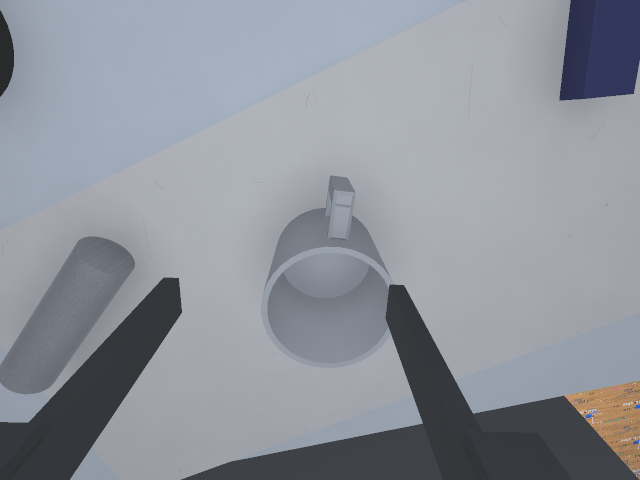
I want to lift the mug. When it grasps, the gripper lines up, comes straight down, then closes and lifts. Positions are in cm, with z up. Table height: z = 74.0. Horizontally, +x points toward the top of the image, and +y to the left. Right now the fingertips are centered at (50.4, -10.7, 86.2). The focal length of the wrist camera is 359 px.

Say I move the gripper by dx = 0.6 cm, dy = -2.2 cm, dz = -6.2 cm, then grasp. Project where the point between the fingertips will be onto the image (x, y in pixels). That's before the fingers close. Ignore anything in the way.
(328, 240)

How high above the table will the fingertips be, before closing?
6.0 cm

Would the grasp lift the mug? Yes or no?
Yes
